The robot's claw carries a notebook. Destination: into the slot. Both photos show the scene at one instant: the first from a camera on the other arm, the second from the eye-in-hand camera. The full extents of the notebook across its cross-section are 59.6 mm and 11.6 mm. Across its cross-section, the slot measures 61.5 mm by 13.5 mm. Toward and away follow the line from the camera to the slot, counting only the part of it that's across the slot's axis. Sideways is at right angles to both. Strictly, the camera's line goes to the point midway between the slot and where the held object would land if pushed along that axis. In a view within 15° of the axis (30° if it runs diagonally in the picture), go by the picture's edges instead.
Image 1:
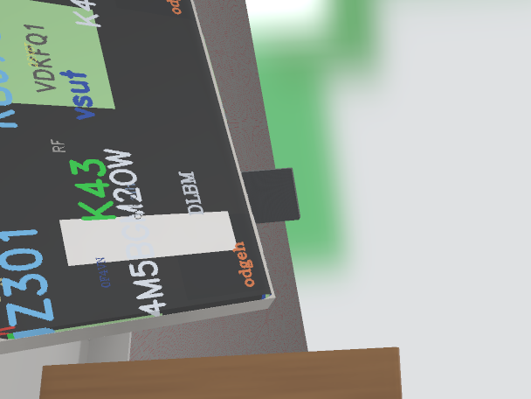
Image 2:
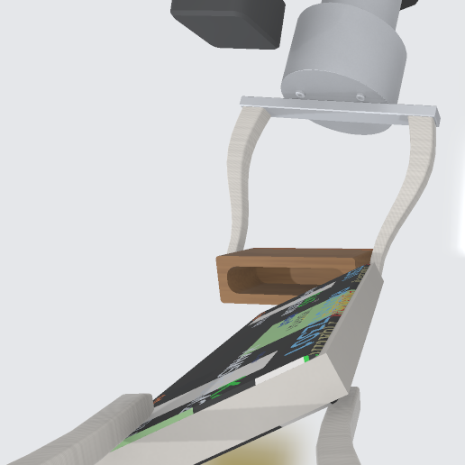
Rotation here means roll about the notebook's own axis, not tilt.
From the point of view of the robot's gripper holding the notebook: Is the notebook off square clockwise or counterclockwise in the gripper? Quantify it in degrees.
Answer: 24 deg counterclockwise
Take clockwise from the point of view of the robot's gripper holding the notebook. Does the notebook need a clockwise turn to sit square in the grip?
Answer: Yes
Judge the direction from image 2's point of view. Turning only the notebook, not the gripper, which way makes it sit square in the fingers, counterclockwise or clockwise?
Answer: Clockwise
